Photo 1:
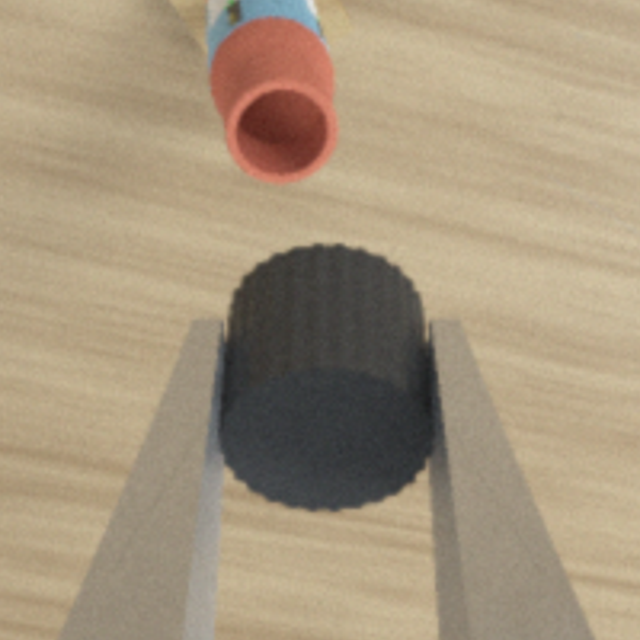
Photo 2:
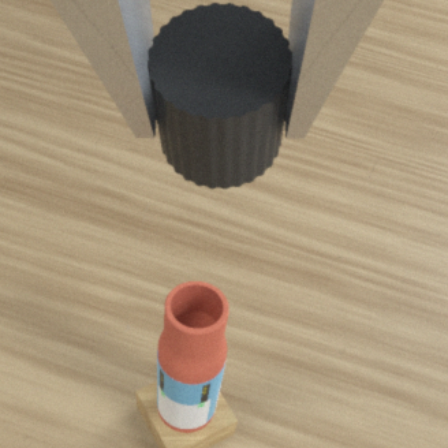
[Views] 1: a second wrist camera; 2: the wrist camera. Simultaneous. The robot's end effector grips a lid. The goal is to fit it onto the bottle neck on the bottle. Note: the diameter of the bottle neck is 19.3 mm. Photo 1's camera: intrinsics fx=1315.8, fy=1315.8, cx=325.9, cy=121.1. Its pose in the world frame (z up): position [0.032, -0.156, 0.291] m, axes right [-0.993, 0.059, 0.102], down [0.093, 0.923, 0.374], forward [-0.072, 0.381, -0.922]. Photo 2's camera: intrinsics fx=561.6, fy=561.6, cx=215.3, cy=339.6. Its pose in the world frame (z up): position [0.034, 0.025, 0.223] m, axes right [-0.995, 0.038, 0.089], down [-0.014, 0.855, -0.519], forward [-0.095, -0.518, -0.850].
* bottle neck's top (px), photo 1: [282, 132]
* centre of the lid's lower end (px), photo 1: [326, 316]
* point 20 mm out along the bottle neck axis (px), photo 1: [291, 181]
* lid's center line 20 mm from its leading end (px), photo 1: [326, 439]
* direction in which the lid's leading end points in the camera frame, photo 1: [0.00, -0.59, 0.81]
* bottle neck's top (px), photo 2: [196, 306]
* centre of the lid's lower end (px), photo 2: [220, 136]
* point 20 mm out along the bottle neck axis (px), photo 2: [201, 263]
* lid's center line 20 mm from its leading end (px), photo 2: [219, 60]
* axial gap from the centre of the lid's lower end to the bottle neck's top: 61.1 mm
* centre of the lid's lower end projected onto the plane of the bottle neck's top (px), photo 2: [201, 306]
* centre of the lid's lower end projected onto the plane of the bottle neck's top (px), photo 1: [289, 132]
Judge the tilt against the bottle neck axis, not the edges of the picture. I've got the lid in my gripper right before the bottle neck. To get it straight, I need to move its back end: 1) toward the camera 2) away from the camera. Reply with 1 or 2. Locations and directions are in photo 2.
2
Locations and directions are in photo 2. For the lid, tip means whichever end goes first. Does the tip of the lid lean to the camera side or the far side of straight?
It leans to the far side, by 14°.
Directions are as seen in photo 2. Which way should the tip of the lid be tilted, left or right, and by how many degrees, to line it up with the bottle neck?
Left, 5 degrees
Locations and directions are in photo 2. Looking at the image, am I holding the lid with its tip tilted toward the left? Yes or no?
No
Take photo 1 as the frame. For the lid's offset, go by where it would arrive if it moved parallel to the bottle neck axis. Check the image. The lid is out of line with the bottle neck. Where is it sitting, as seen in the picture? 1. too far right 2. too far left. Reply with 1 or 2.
1
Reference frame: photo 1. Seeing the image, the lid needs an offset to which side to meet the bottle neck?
The left
